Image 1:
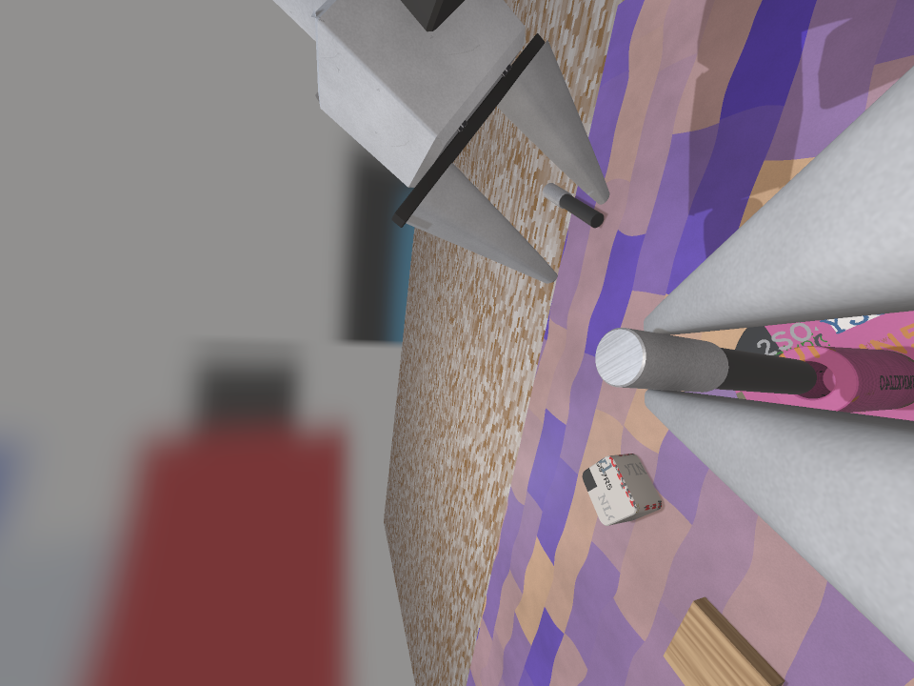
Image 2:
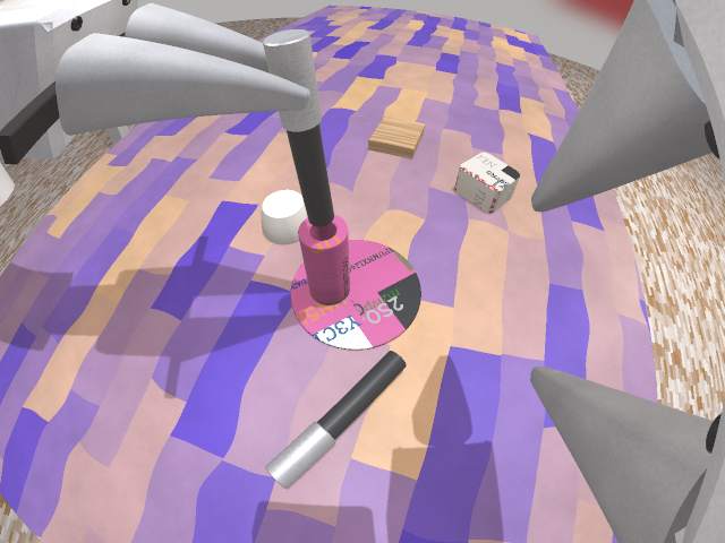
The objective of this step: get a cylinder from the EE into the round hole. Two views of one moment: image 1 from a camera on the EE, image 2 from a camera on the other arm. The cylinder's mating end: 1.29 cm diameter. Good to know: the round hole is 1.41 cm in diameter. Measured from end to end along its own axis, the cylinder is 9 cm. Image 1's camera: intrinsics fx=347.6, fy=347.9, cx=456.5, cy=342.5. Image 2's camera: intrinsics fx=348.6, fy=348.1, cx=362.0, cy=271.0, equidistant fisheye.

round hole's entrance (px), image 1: (808, 379)
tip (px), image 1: (792, 376)
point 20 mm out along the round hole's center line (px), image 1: (777, 380)
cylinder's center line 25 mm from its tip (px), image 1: (755, 372)
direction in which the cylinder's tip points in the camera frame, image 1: [0.90, 0.10, 0.42]
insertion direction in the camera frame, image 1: [0.93, 0.03, 0.36]
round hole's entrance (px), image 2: (322, 229)
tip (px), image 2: (321, 216)
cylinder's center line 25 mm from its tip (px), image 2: (313, 179)
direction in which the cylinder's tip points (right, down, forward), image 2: [0.05, 0.54, 0.84]
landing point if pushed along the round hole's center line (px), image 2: (322, 231)
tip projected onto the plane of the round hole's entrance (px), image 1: (808, 376)
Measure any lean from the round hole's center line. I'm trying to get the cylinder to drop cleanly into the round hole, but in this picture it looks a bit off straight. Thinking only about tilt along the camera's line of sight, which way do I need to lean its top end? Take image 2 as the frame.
Away from the camera
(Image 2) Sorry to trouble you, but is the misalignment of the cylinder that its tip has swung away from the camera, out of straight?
Yes
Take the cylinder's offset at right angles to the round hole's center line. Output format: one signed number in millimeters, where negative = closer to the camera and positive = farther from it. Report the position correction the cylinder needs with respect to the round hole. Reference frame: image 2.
1
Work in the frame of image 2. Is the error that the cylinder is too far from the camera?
No
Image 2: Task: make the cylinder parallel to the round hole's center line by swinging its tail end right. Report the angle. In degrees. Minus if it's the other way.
4
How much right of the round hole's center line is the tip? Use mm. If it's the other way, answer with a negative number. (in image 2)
0
